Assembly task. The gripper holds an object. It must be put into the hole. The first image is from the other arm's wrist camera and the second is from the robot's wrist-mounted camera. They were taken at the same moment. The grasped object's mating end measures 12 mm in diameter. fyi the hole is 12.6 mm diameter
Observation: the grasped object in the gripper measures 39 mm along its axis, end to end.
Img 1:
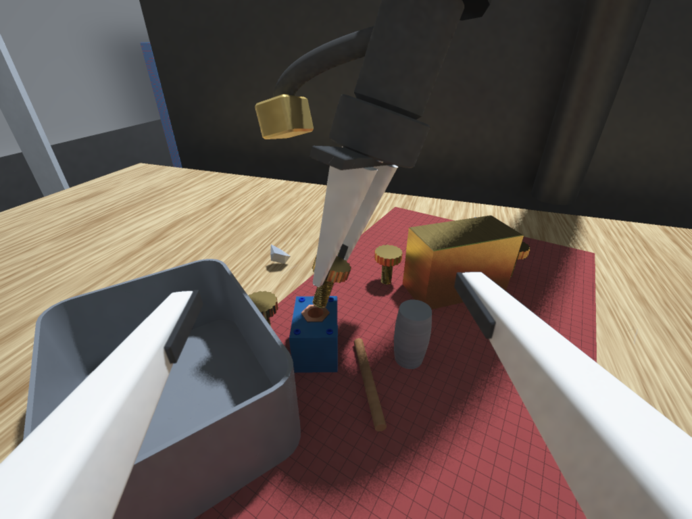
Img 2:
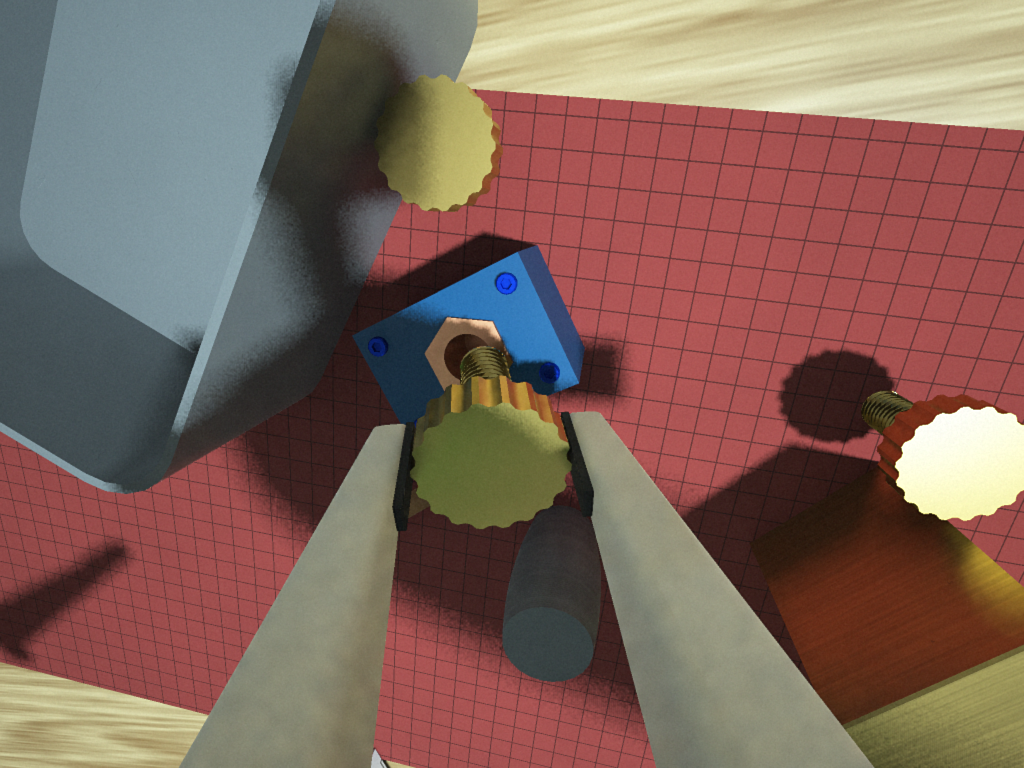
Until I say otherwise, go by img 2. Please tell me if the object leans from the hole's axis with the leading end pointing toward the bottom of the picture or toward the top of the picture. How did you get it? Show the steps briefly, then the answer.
Leading end at (484,366)
30 mm back along its center line: (489,441)
If it were straight, that would be at (449,408)
The difference has a component of 33.1 px toward the bottom of the picture
At about 4.9 px/mm, that's 33.1 / 4.9 = 6.8 mm
Its tail end leans asin(6.8 / 30) = 13° that way, so its leading end points toward the top of the picture
Answer: up

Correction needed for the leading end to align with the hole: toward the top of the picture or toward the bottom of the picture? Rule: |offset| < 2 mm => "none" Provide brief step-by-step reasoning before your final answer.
Leading end at (484,366), hole at (468,358)
Gap along the axis ≈ 5.3 mm
Pushed straight in, it lands at (488,361)
Its miss has a component of 2.3 px toward the bottom of the picture
Scale that way ≈ 3.84 px/mm
Offset = 2.3 / 3.84 = 0.6 mm
Answer: none

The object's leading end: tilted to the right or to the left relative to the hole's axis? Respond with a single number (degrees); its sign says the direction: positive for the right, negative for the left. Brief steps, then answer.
Leading end at (484,366)
30 mm back along its center line: (489,441)
If it were straight, that would be at (449,408)
The difference has a component of 37.5 px to the right
At about 5.12 px/mm, that's 37.5 / 5.12 = 7.3 mm
Its tail end leans asin(7.3 / 30) = 14° that way, so its leading end points to the left
Answer: -14

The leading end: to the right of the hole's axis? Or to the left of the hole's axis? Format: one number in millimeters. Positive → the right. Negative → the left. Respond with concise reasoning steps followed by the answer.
Leading end at (484,366), hole at (468,358)
Gap along the axis ≈ 5.3 mm
Pushed straight in, it lands at (488,361)
Its miss has a component of 20.8 px to the right
Scale that way ≈ 3.87 px/mm
Offset = 20.8 / 3.87 = 5.4 mm
Answer: +5.4
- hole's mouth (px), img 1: (315,312)
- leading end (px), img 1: (319,303)
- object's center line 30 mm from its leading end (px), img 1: (330,272)
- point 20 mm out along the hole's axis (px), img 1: (314,292)
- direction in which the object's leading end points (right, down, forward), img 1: [-0.31, 0.86, 0.40]
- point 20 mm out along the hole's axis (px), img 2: (445,381)
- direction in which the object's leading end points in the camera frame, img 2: [-0.08, -0.50, 0.86]
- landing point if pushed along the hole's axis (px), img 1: (319,308)

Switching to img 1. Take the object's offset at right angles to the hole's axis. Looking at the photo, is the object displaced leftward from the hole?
No

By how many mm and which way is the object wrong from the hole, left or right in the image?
3.3 mm right
